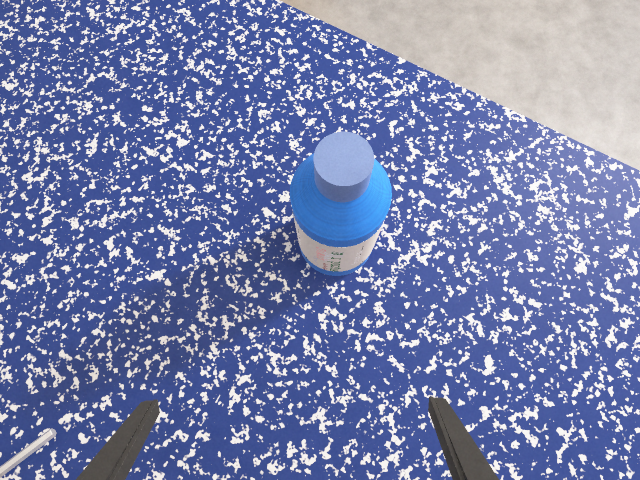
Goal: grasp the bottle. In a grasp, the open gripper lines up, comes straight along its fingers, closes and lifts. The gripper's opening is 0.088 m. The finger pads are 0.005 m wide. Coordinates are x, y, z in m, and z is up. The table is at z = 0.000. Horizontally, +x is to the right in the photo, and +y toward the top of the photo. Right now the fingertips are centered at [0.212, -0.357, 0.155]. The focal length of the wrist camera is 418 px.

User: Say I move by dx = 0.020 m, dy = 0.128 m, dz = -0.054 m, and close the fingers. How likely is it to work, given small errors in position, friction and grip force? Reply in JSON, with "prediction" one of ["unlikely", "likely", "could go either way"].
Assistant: {"prediction": "likely"}

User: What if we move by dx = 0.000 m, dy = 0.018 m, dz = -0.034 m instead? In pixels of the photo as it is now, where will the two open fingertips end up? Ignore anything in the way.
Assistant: [194, 353] and [405, 350]

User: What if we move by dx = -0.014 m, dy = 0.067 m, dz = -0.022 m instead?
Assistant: [163, 232] and [371, 229]
